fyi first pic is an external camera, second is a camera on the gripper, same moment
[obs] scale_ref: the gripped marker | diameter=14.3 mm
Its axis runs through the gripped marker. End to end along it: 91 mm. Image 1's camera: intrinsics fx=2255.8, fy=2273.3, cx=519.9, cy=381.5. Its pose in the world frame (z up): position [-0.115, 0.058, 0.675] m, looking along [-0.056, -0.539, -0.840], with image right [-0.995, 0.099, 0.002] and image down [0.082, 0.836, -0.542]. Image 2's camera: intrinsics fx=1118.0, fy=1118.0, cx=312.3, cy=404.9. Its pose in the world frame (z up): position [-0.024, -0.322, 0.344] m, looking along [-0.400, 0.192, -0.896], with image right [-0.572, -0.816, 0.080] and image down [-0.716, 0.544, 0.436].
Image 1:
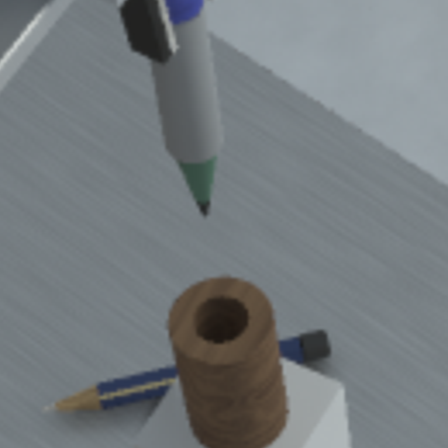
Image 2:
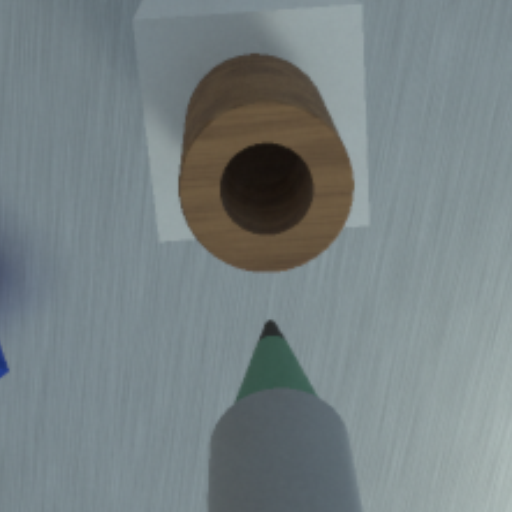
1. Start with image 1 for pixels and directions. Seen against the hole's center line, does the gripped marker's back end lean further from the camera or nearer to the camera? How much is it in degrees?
nearer, 2 deg
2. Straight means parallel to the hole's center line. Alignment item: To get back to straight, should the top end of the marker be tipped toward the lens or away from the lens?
The top end should be tipped 2° away from the lens.
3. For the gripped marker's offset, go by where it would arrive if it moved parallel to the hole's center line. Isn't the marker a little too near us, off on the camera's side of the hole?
Yes
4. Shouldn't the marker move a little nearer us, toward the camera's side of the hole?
No
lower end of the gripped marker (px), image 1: (205, 214)
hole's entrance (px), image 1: (220, 319)
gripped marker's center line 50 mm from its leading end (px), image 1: (186, 91)
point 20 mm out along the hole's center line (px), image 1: (212, 277)
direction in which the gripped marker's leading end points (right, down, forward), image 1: [-0.03, 0.51, 0.86]
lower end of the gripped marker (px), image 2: (270, 325)
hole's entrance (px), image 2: (266, 189)
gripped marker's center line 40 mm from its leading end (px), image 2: (283, 498)
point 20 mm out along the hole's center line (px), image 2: (272, 224)
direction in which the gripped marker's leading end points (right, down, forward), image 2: [-0.06, -0.47, 0.88]
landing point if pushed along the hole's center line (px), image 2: (256, 209)
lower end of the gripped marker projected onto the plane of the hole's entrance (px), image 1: (227, 329)
